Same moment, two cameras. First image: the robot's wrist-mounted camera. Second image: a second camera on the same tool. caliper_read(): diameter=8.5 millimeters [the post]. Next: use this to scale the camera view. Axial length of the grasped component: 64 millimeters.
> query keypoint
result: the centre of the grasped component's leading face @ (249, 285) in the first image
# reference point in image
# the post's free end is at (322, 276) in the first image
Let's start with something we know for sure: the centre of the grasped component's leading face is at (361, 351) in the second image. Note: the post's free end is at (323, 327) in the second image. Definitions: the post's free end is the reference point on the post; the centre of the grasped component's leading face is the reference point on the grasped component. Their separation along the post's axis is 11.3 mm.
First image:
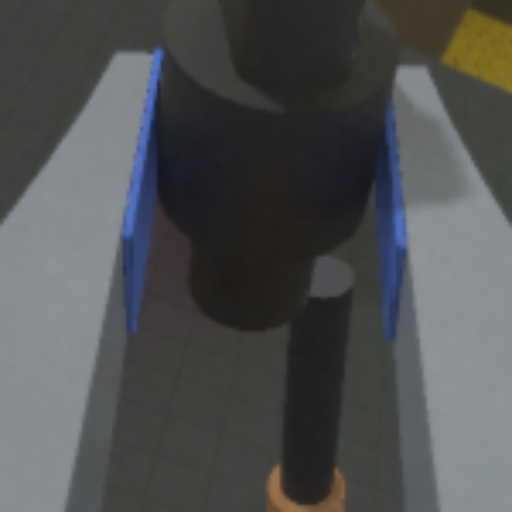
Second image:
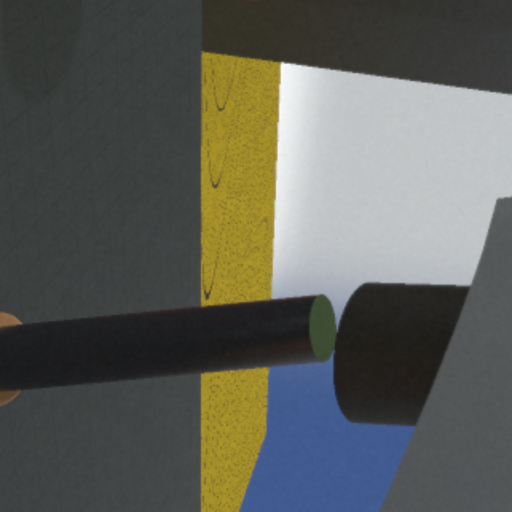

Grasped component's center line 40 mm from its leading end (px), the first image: (286, 17)
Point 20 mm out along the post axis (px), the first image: (332, 157)
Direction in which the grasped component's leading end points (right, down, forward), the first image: [-0.15, 0.69, 0.70]
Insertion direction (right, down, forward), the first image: [-0.08, 0.77, 0.63]
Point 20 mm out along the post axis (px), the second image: (477, 312)
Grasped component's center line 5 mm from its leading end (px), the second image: (406, 353)
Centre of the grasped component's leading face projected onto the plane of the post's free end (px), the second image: (259, 360)
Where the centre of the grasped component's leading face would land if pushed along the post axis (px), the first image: (247, 352)
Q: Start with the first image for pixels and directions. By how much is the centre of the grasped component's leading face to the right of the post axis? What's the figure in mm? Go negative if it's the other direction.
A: -9.3
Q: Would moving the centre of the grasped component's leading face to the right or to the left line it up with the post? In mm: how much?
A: Right, 9.3 mm
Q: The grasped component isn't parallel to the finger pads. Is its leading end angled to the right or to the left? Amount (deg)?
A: Left, 4°
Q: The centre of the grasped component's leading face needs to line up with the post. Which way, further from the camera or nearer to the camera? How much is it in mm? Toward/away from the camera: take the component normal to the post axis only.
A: Further, 15.0 mm
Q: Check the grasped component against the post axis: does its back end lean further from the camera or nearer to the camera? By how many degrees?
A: Nearer, 6°
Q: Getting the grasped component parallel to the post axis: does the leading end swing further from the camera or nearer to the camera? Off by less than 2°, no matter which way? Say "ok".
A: Nearer
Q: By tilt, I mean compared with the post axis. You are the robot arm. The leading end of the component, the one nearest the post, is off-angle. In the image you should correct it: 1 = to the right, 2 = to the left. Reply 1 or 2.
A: 1
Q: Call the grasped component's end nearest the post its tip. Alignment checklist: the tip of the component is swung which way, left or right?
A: left
